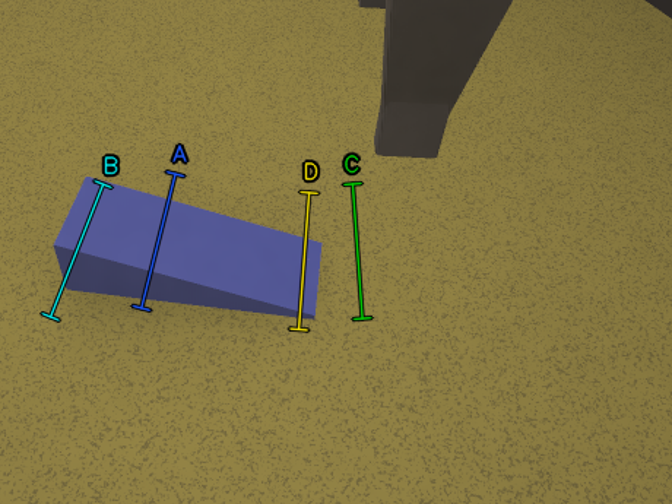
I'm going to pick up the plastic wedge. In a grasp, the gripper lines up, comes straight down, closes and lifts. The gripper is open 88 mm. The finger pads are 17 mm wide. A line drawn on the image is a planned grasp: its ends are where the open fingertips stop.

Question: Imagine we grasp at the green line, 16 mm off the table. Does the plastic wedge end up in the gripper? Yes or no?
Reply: No
